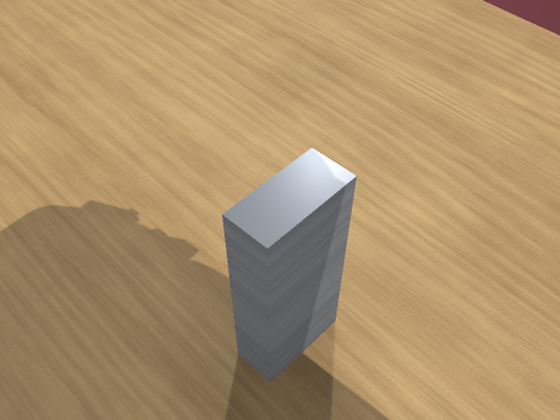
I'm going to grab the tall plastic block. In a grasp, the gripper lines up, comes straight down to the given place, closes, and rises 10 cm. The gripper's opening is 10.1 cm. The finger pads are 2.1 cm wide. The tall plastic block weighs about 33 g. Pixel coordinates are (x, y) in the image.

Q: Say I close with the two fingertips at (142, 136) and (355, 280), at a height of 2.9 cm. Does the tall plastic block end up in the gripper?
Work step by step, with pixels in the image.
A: Way in: clear.
The fingers overlap it by 4.2 cm from their tips.
They only catch its edge, so the first finger pushes it aside.
Answer: No.
